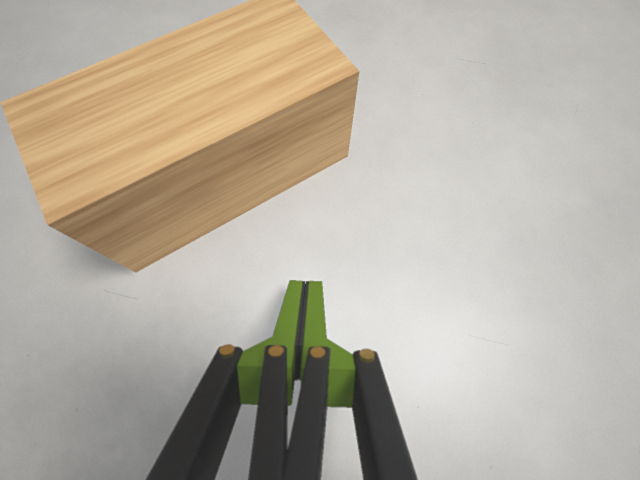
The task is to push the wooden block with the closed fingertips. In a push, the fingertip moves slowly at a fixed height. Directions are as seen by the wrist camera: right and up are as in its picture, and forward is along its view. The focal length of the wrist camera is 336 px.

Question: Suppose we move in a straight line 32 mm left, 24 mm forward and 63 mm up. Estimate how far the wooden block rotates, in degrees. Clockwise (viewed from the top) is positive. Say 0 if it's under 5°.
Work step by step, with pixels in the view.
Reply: The push goes from (305, 296) to (246, 168).
In the view, it goes mostly up.
The center of mass is at (206, 134). Projected to the push's height, it's at (218, 159).
The push's line passes right of the center of mass.
Pushing up, right of the center of mass, turns it counterclockwise.
Answer: -12
